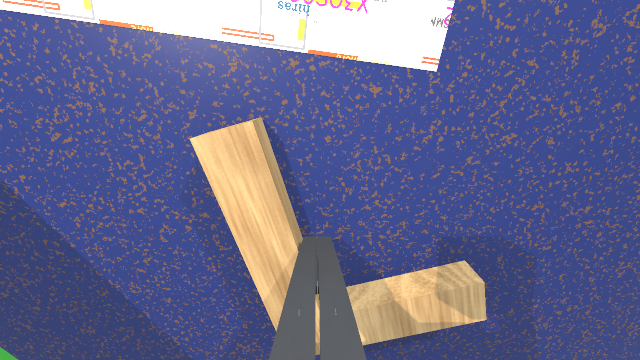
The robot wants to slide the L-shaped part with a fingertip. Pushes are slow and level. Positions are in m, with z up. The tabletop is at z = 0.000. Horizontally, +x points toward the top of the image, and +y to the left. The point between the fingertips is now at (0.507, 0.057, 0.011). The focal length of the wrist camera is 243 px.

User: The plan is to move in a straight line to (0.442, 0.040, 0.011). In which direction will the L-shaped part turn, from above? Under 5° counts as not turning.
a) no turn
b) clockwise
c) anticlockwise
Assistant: a

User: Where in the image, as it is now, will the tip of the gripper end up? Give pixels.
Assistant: (345, 333)

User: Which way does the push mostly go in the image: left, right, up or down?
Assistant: down

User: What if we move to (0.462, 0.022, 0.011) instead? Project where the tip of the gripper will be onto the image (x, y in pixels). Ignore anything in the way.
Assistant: (378, 306)
